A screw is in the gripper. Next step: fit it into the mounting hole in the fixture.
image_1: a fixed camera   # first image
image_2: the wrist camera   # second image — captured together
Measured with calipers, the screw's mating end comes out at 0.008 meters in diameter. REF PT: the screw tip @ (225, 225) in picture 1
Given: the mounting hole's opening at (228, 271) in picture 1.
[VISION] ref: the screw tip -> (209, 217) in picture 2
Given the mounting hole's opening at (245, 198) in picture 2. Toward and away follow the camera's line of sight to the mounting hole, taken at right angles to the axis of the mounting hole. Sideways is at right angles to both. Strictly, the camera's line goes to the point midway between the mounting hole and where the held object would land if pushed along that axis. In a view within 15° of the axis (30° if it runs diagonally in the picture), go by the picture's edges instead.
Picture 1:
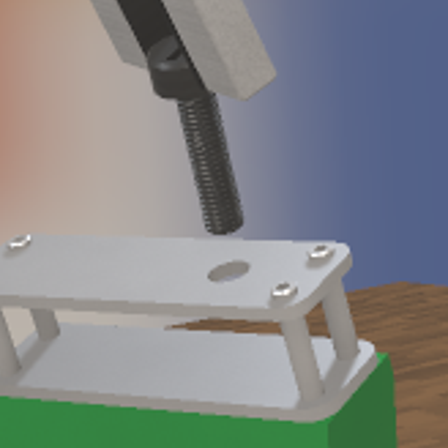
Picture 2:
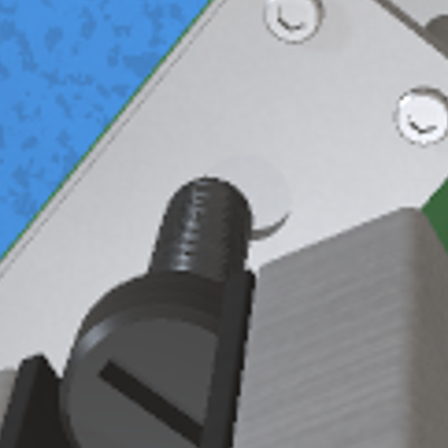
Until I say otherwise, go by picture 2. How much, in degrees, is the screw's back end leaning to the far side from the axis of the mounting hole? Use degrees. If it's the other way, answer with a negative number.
-5
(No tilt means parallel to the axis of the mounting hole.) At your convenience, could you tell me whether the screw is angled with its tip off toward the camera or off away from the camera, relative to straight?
Away
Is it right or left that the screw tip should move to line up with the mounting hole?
Right
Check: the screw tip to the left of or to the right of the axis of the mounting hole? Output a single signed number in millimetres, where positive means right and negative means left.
-2.2
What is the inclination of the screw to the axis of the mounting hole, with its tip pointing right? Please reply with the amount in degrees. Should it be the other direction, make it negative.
-5
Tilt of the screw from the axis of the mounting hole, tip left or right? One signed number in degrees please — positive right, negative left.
-5
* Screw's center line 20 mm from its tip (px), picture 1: (205, 137)
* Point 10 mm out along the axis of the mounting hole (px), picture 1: (216, 227)
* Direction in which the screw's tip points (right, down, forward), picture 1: [0.19, 0.84, 0.50]
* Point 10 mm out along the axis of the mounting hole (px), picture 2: (225, 240)
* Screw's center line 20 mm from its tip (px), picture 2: (188, 302)
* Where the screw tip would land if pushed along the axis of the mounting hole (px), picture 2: (228, 179)
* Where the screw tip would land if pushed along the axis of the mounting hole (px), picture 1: (236, 265)
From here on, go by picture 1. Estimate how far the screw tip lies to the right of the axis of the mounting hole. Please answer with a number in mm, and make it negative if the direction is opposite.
1.8
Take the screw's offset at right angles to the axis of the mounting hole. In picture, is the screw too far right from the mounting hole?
Yes
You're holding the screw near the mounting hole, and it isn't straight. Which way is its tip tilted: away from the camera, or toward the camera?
away
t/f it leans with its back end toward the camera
true
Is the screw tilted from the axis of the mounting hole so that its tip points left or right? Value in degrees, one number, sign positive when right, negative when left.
-3
